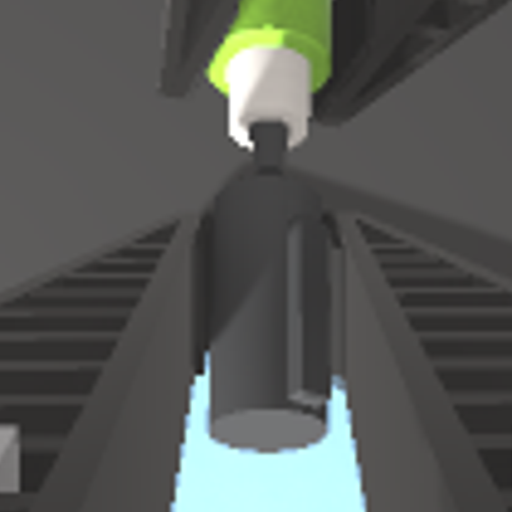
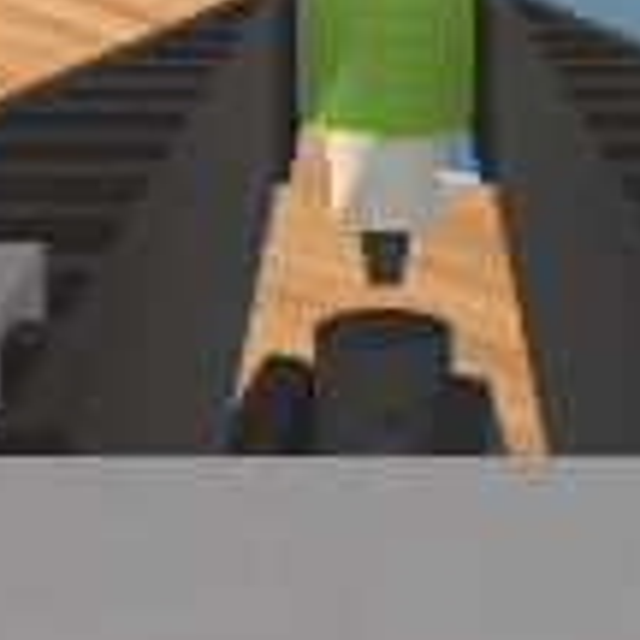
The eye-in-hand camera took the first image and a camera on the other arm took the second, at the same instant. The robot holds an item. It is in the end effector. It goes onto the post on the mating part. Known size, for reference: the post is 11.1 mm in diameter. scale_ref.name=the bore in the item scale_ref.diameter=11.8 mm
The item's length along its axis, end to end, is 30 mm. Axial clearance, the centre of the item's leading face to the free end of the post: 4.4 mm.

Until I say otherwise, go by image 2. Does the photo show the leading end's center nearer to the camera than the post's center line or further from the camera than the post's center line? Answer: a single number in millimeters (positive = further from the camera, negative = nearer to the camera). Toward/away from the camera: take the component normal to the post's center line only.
0.1
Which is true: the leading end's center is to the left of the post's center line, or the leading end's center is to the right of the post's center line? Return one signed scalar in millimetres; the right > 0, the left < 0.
-0.1
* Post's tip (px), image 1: x=269, y=172
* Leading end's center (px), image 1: x=268, y=202
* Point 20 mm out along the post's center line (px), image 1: x=269, y=316
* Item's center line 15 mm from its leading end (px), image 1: x=268, y=311
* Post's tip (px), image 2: x=385, y=283
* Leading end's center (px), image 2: x=383, y=327
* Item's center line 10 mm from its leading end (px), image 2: x=383, y=426
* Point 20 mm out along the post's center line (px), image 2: x=385, y=481
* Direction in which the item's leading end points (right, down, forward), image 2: [0.00, -1.00, -0.08]
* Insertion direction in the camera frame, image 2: [0.00, -1.00, -0.09]
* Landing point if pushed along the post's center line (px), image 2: x=383, y=283
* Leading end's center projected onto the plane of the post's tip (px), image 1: x=268, y=172
